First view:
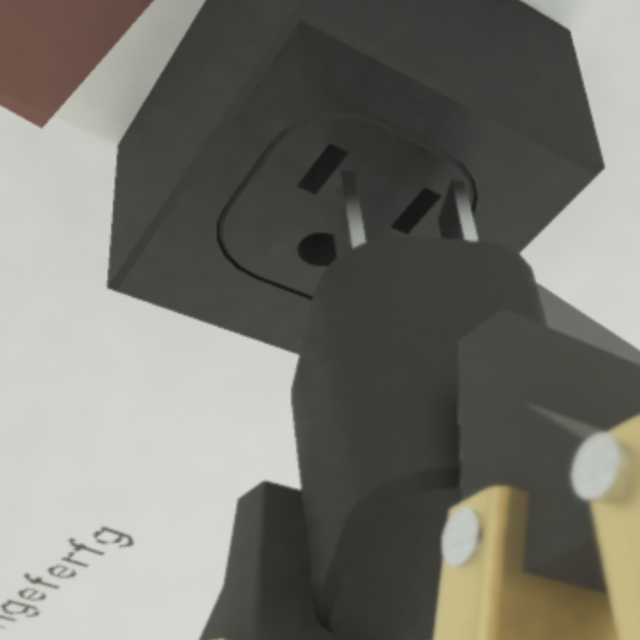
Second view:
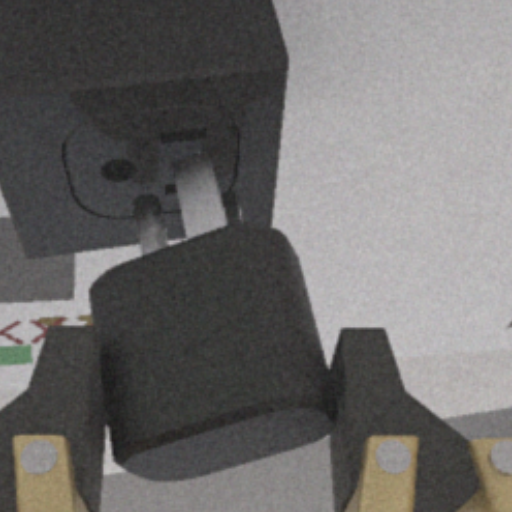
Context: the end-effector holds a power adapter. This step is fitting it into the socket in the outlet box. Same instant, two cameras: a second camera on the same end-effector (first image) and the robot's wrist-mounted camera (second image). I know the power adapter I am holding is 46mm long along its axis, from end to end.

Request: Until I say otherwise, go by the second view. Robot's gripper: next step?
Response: Tilt the power adapter's rear end 3° to the near side, pivoting on its tip. Roll it 21° clockwise, as seen from its rear end. Move the power adapter 3.1 mm left and 3.5 mm to the near side. Then slide it straight in.
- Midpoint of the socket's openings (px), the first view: [347, 219]
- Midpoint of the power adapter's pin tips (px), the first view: [387, 226]
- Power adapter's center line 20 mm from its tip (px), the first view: [411, 360]
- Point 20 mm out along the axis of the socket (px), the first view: [357, 350]
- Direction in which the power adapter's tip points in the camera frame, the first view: [-0.18, -0.83, 0.54]
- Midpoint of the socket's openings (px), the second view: [154, 166]
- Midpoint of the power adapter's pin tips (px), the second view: [177, 188]
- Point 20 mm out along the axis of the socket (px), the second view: [171, 267]
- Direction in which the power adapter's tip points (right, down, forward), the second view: [-0.21, -0.91, 0.37]
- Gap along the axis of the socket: 2.4 mm
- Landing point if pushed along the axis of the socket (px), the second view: [175, 176]
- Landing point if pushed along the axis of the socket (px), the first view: [385, 211]
